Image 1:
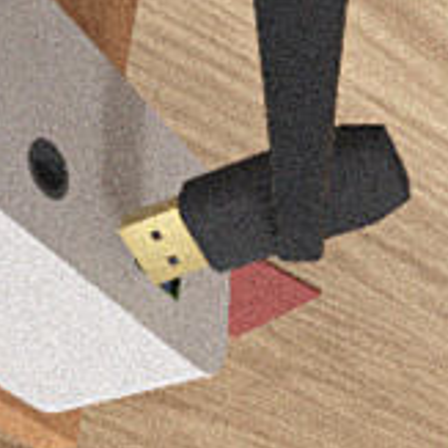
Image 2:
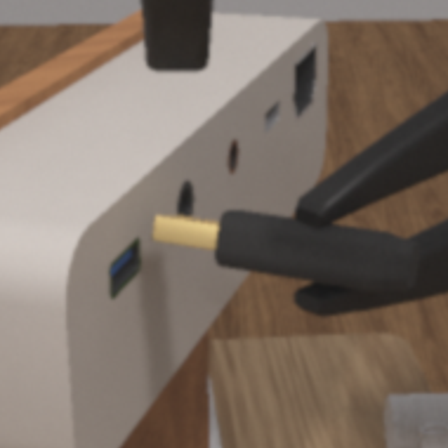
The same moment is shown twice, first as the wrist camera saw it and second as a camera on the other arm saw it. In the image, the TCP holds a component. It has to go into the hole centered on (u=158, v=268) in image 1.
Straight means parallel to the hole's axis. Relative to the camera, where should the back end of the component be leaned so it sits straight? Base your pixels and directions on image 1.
Toward the camera

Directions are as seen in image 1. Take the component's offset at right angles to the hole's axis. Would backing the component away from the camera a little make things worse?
No

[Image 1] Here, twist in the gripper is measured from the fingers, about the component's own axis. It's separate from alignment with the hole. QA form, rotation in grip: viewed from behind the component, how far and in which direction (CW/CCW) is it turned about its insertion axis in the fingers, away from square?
21° CW

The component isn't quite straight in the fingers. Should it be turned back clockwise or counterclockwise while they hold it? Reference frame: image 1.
It should be turned back counterclockwise, 21 degrees.

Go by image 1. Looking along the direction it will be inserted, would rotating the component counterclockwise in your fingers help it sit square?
Yes

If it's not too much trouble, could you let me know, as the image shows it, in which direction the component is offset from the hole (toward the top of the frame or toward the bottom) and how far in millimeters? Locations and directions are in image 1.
Toward the top of the frame, 3.9 mm

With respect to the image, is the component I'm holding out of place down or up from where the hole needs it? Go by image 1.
up

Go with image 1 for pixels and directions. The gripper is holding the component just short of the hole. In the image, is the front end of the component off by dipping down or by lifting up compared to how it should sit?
down

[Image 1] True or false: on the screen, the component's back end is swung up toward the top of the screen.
True

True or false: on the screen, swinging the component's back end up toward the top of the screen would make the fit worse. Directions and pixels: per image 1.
True

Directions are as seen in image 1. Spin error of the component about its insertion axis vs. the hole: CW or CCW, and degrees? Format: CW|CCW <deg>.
CW 21

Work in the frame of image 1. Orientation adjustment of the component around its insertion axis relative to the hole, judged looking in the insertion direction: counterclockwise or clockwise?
counterclockwise
